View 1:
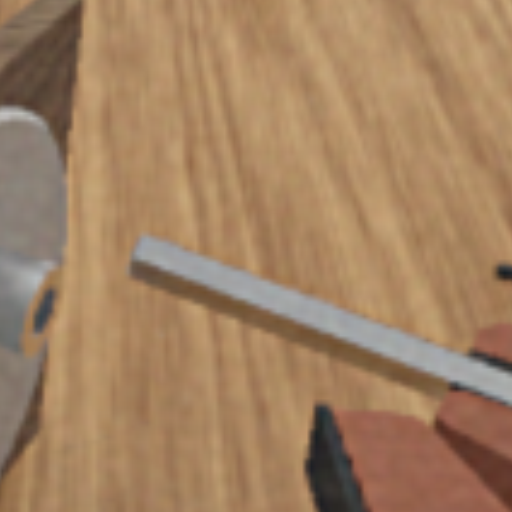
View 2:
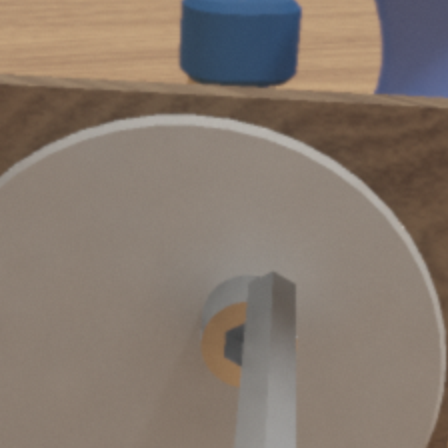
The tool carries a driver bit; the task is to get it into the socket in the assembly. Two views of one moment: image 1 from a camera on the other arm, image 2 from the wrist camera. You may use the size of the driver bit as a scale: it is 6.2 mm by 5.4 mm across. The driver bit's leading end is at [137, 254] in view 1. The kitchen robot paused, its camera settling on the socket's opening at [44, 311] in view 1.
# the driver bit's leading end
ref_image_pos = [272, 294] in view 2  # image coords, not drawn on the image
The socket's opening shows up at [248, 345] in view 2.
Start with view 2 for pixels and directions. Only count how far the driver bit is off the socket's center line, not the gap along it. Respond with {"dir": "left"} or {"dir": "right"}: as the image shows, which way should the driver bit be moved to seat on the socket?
{"dir": "left"}

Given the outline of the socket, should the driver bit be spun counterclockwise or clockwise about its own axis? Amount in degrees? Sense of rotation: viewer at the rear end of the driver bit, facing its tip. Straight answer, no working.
2.0° clockwise

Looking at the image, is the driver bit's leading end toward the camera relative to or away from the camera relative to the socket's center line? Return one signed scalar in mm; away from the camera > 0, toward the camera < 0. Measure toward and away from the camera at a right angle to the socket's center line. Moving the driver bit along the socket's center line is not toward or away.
-11.4

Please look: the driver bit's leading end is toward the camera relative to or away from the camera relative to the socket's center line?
toward

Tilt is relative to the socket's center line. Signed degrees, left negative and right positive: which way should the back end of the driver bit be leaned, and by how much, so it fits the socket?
+3.1°

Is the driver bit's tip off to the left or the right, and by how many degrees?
The right, 3.1°

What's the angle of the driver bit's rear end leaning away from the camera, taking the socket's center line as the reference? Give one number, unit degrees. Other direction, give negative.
1.1
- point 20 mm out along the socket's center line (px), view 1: [193, 364]
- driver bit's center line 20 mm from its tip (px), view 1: [297, 316]
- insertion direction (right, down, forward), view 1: [-0.87, -0.32, 0.39]
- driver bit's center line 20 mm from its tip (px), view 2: [268, 379]
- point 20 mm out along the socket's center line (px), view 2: [251, 423]
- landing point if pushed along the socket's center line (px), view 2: [269, 260]
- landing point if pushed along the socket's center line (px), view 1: [57, 228]

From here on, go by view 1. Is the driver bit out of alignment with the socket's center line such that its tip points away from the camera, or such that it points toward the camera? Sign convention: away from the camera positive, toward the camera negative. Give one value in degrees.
1.4

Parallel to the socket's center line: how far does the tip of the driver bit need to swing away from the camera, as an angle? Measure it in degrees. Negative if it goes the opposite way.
-1.4
